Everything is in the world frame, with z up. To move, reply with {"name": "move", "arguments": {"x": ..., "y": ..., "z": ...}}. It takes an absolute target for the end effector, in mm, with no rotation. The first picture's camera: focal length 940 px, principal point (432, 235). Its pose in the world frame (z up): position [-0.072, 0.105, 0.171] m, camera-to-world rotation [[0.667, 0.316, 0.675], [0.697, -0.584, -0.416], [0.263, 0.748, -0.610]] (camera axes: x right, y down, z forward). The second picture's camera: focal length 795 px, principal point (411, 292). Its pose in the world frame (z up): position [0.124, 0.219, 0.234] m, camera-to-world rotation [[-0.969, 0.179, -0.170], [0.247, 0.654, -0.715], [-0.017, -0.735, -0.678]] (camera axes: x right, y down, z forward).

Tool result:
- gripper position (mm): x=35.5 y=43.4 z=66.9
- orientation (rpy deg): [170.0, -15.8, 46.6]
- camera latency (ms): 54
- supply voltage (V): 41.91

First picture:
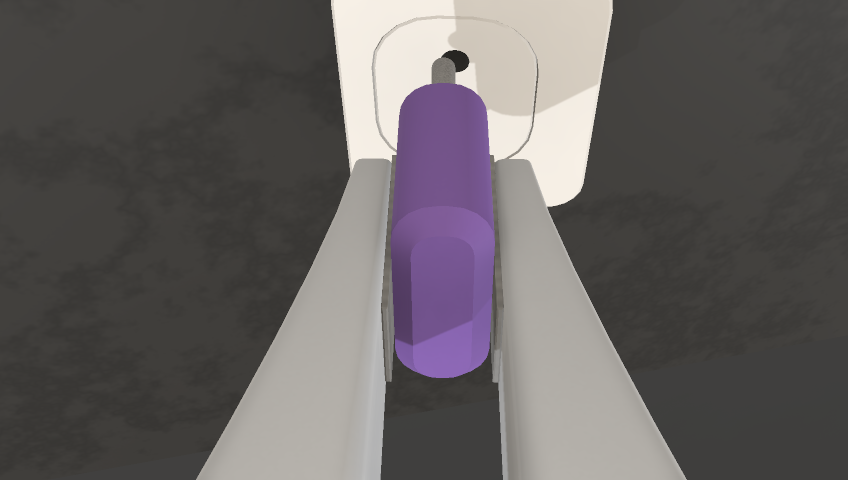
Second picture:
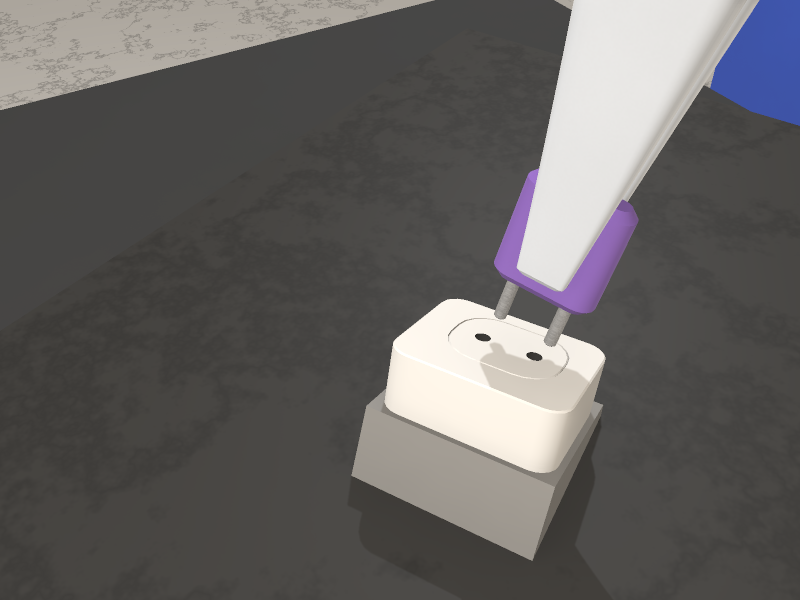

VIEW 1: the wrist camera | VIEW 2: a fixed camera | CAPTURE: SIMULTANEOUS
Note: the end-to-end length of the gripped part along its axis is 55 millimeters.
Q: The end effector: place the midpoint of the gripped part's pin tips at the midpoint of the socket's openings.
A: {"name": "move", "arguments": {"x": 40.9, "y": 43.9, "z": 60.7}}
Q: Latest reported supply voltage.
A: 41.91 V
